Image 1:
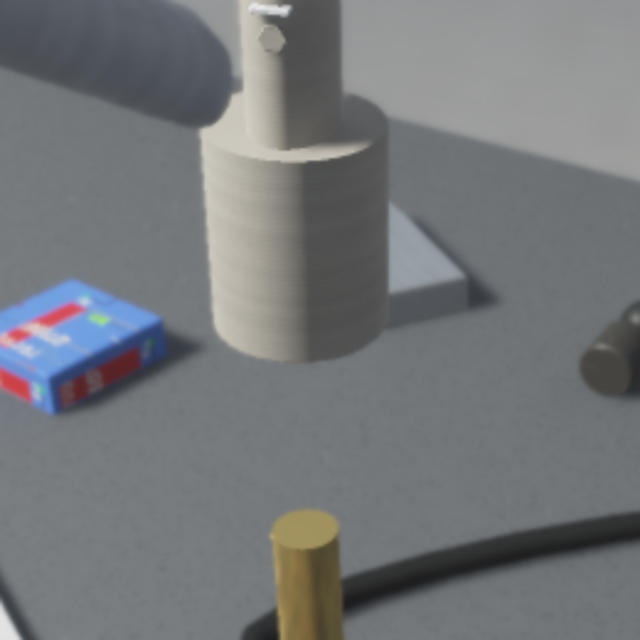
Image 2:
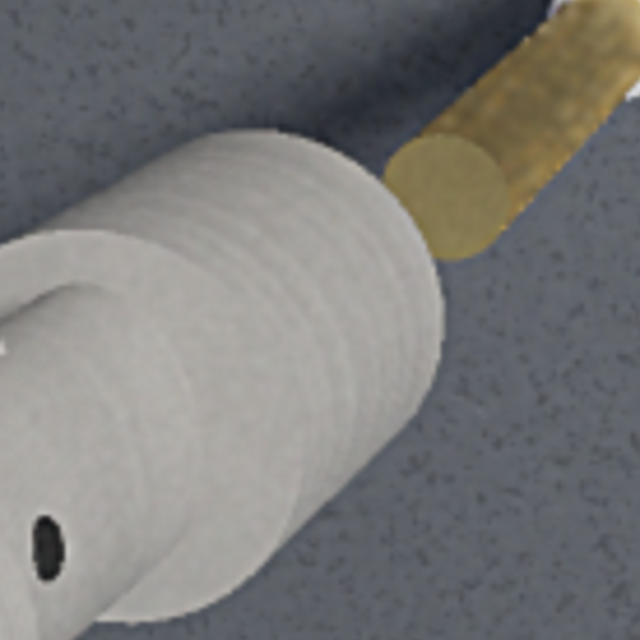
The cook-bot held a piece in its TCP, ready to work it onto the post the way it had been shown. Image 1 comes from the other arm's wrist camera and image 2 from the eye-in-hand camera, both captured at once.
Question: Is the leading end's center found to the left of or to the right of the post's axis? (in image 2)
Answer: Left
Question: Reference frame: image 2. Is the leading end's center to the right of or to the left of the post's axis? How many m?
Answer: Left, 0.002 m
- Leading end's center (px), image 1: (301, 318)
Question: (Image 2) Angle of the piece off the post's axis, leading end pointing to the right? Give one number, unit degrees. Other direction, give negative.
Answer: 2
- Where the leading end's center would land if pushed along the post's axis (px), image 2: (413, 172)
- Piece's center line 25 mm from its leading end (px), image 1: (294, 88)
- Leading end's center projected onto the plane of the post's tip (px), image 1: (315, 538)
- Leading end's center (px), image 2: (269, 305)
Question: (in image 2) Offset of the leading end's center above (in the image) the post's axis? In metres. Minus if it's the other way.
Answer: 0.001
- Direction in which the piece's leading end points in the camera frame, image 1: [-0.05, 0.84, 0.55]
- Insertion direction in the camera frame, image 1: [-0.02, 0.85, 0.52]
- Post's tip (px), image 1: (305, 529)
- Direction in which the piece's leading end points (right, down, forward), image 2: [0.10, -0.30, 0.95]
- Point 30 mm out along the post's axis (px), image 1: (289, 293)
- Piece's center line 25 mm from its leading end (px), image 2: (70, 452)
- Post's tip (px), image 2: (445, 197)
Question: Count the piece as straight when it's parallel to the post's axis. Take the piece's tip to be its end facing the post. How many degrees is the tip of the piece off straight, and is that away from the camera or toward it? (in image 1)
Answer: 2°, away from the camera
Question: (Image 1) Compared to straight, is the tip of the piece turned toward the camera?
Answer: No
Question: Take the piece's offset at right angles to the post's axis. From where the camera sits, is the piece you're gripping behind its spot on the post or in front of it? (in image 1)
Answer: In front
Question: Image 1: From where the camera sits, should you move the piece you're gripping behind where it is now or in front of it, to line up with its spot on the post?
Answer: Behind
